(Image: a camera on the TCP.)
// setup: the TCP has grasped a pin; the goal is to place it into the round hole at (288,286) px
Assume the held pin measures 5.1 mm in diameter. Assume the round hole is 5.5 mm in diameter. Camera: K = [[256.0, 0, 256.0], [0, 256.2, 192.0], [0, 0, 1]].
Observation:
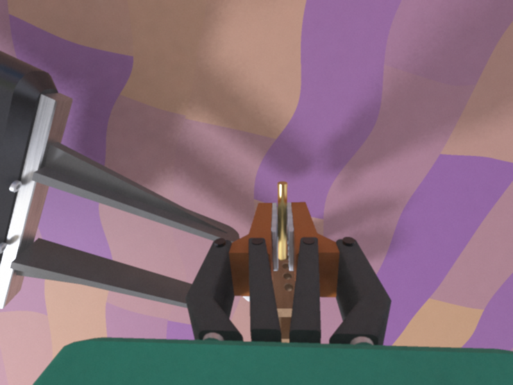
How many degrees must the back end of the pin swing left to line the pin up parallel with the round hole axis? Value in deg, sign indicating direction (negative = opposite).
1
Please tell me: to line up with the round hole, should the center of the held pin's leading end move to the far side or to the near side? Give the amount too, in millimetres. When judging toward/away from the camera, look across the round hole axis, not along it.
Near side, 2.3 mm
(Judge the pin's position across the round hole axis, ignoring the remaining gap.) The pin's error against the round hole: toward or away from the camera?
Away
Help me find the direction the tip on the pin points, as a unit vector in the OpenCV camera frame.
[0.04, 0.92, 0.39]
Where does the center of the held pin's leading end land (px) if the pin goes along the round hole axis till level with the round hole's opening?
(282, 283)
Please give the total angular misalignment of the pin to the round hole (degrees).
1 degree
